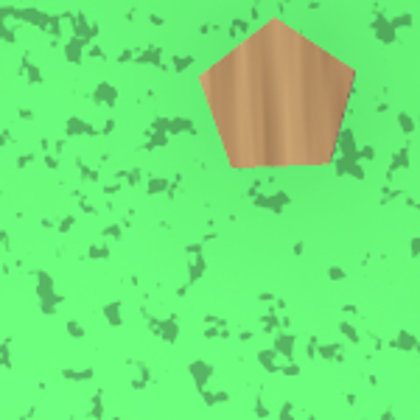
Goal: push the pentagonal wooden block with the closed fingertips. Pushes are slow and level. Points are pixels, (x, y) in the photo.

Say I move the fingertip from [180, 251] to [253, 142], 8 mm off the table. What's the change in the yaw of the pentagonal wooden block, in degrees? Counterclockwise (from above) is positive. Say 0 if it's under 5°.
0
